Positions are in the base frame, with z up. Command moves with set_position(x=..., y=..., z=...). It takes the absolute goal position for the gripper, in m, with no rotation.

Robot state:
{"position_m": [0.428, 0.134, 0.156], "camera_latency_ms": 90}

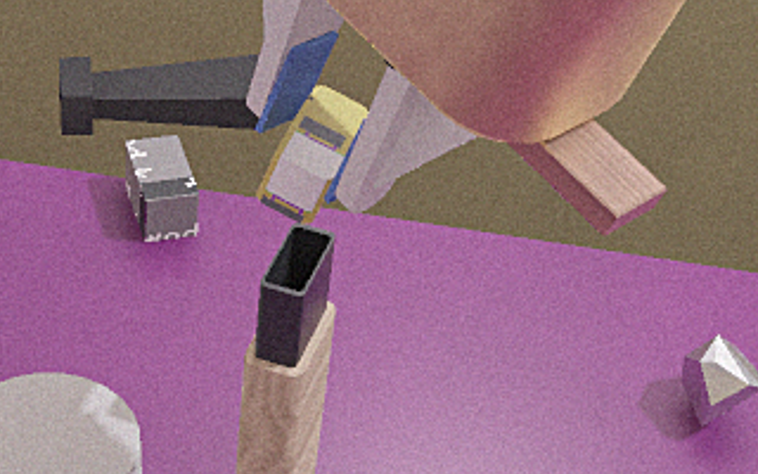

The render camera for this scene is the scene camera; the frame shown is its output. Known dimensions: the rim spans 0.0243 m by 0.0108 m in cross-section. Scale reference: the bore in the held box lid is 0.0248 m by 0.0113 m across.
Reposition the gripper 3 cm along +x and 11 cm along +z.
set_position(x=0.458, y=0.134, z=0.266)
